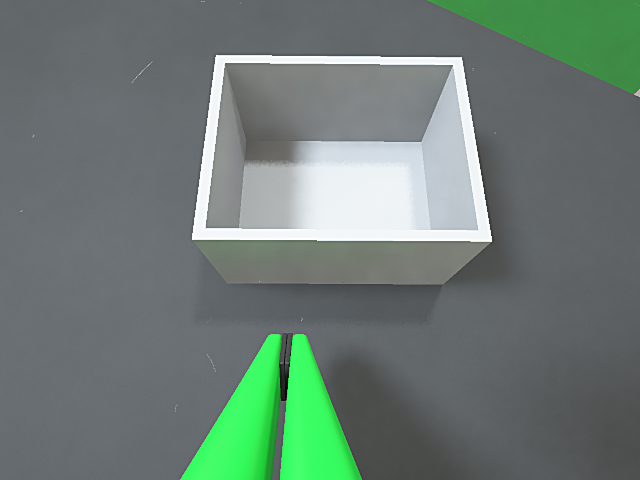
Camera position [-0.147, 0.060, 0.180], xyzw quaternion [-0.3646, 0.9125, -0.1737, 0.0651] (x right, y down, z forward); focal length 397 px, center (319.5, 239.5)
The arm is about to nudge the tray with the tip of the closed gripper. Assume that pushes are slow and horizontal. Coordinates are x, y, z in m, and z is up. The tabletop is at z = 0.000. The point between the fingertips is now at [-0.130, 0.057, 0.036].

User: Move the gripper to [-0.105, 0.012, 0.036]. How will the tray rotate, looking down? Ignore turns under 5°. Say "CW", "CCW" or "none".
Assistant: none

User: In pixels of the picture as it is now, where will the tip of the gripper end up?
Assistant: [323, 221]

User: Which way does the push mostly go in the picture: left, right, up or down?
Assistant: up

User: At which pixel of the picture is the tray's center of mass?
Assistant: [336, 183]
